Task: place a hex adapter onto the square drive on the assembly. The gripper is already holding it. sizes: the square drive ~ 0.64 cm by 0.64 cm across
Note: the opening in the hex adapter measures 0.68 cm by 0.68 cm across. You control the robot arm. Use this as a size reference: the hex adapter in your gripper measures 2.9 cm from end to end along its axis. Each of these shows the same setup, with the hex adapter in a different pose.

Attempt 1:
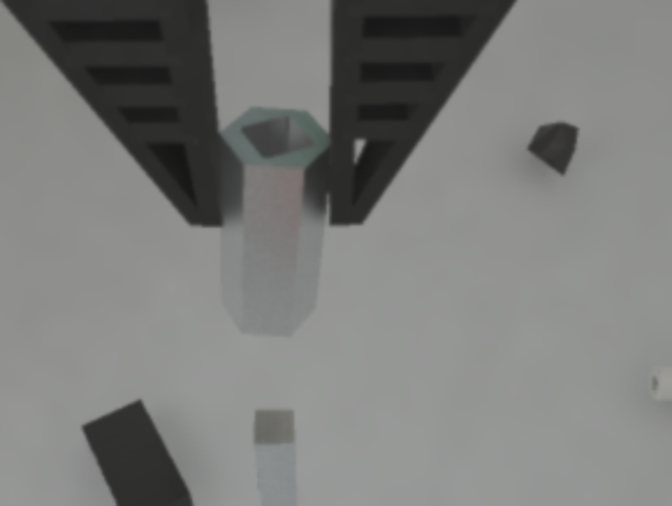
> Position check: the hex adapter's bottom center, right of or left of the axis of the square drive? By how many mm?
0.5 mm right

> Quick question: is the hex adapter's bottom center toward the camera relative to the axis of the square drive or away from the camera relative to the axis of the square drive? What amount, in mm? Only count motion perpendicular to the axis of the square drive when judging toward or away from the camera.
5.1 mm away

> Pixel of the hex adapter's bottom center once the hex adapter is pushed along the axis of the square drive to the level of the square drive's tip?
[275, 399]

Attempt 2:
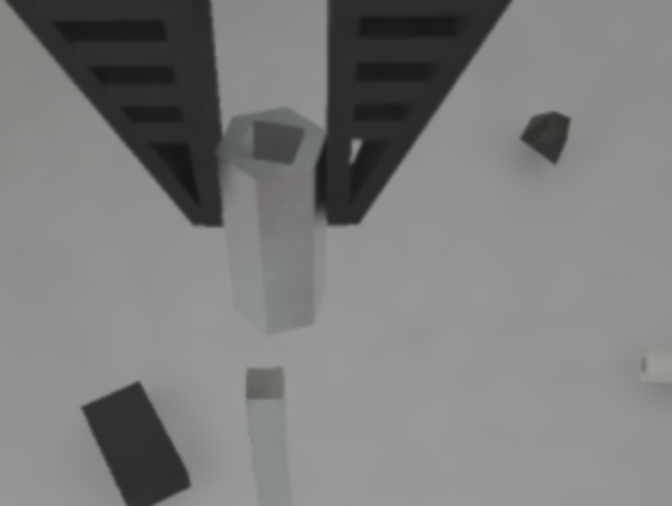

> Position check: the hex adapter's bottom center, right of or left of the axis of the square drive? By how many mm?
3.3 mm right

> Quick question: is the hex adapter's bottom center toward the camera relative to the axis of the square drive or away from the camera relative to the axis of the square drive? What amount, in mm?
2.9 mm toward

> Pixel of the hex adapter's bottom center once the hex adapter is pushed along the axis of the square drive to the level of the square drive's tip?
[285, 395]

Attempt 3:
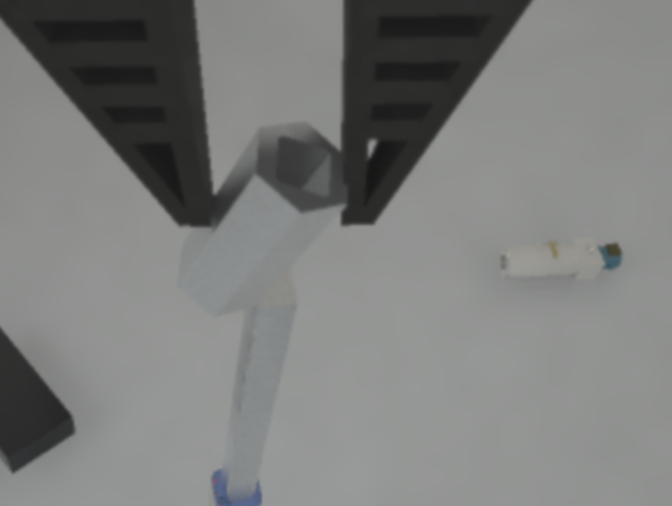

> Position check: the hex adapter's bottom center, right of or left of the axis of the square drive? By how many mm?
8.3 mm left

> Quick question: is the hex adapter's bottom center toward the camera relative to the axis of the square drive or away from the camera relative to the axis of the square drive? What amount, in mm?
2.6 mm toward

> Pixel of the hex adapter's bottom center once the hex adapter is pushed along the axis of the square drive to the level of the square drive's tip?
[215, 294]

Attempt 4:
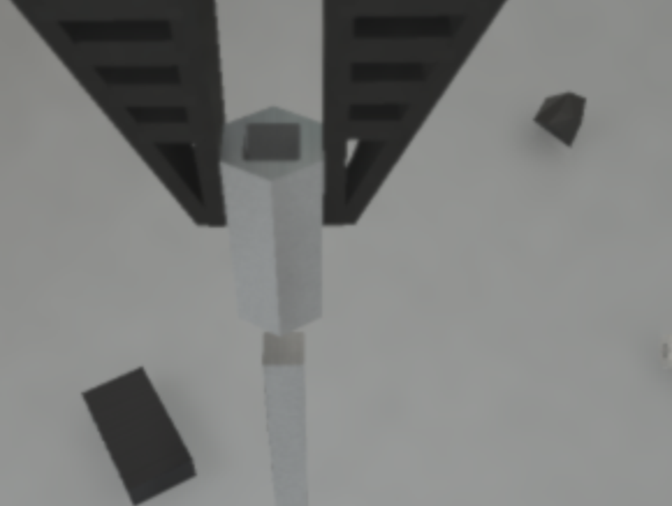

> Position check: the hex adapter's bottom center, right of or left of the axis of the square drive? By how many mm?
0.0 mm

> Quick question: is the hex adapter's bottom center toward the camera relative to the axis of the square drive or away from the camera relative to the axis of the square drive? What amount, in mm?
0.0 mm

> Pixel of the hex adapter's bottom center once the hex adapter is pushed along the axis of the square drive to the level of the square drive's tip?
[283, 348]
